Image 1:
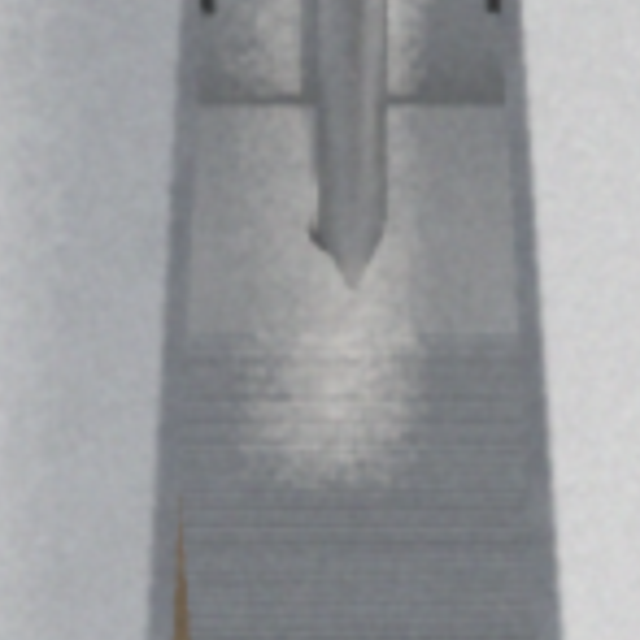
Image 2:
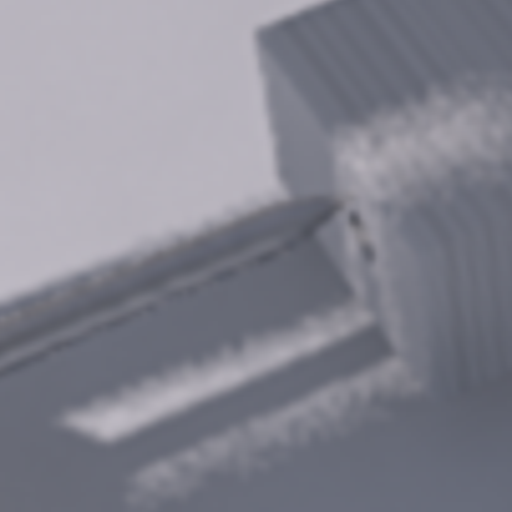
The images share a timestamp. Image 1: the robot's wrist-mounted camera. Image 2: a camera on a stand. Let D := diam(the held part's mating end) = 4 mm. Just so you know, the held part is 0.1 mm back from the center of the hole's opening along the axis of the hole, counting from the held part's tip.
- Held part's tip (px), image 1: (352, 287)
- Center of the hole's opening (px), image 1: (345, 227)
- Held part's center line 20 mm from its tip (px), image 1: (351, 59)
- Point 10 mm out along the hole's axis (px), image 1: (344, 118)
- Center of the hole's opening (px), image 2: (362, 237)
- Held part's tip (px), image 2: (353, 195)
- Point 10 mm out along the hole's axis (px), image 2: (249, 287)
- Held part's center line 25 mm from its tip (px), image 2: (60, 321)
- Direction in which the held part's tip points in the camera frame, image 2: [0.88, -0.38, 0.27]
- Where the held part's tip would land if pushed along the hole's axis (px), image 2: (354, 194)
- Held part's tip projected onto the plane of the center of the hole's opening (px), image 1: (352, 289)

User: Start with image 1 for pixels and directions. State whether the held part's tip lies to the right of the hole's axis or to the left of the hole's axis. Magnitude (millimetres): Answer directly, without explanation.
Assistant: Right, 0.4 mm

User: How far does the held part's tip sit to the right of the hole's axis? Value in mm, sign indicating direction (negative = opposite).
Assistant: 0.4

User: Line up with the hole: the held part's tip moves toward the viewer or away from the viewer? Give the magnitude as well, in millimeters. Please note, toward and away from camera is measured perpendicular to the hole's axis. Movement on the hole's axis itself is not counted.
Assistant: Away, 4.8 mm

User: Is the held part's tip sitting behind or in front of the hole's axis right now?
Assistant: In front

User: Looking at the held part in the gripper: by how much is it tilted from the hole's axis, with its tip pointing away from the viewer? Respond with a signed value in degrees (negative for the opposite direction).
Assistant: 0

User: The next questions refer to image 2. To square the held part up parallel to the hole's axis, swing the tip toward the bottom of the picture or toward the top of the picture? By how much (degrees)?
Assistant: 0 degrees
